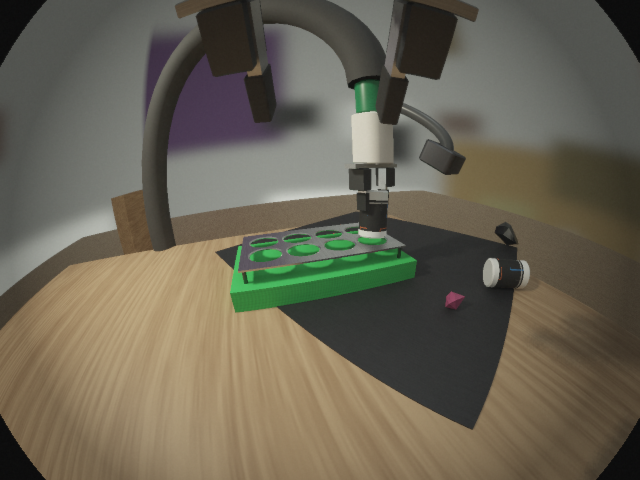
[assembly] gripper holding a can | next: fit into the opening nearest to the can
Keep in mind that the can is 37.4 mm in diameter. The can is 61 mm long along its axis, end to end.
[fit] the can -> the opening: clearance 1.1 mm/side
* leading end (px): (372, 235)
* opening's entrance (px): (372, 239)
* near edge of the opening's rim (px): (372, 244)
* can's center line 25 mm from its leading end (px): (373, 217)
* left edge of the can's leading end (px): (359, 235)
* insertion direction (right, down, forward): [0.04, 0.94, 0.34]
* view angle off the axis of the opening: 70°
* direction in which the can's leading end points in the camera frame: [-0.01, 0.97, 0.23]
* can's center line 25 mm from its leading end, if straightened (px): (372, 217)
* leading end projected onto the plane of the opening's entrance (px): (372, 239)
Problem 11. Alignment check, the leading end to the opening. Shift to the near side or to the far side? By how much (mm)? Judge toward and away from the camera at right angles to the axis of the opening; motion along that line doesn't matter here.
Unclear from this view: somewhere between 12 mm to the near side and 5 mm to the far side. A closer look or another angle would help.
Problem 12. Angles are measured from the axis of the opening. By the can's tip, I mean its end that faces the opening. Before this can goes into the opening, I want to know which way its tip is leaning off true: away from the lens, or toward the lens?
Toward the lens
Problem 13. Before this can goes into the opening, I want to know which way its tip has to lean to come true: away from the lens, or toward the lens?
Away from the lens
